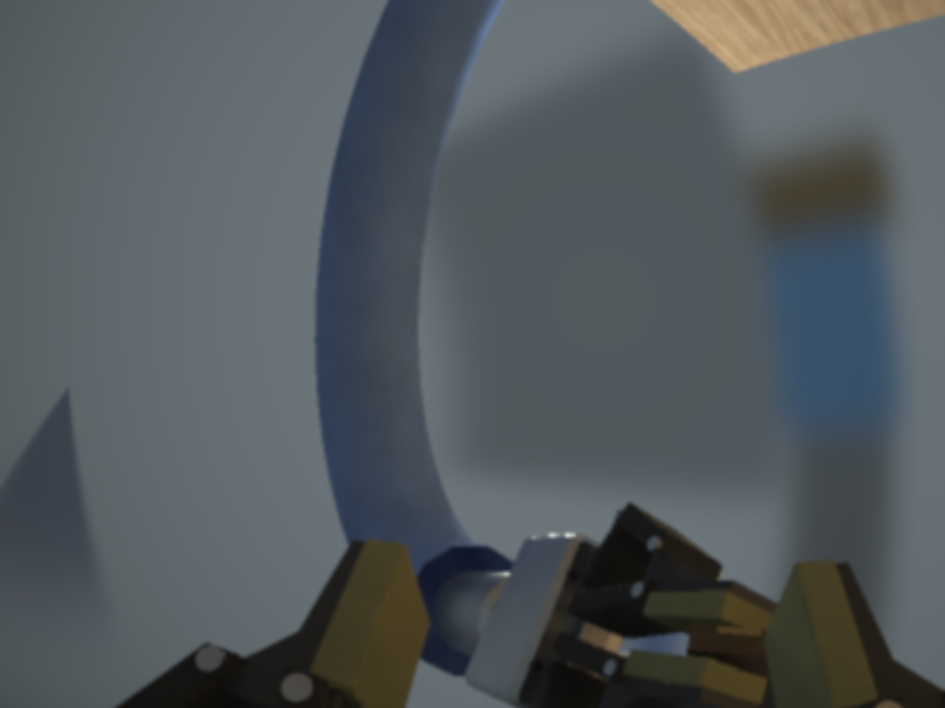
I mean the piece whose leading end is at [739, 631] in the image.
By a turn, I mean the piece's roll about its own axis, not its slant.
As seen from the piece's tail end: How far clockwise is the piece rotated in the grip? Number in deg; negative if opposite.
7
